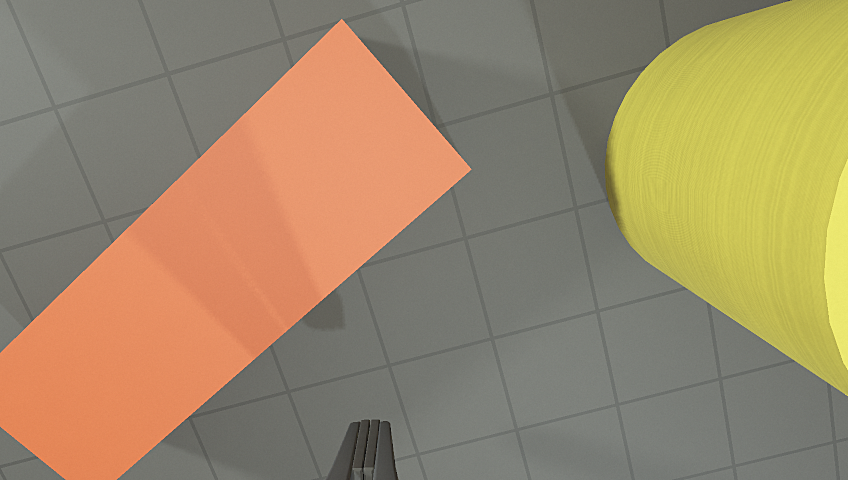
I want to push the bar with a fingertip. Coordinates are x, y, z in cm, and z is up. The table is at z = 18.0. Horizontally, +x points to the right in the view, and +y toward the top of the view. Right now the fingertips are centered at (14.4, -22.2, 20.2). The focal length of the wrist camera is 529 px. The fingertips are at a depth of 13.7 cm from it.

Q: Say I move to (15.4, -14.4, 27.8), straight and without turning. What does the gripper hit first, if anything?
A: Nothing

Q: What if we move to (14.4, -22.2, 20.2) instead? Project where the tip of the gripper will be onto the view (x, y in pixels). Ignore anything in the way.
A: (368, 432)

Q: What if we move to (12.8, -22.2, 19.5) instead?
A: (314, 418)
